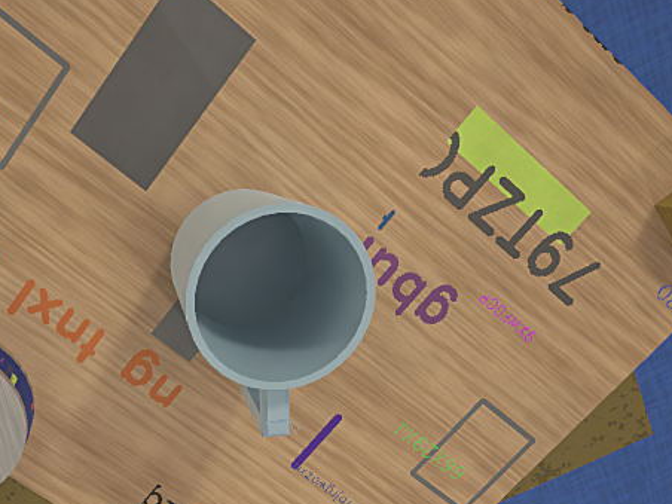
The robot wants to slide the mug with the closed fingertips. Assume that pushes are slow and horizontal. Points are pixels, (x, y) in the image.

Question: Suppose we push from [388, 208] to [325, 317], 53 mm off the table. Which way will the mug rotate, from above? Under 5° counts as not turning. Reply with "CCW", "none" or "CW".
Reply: CW
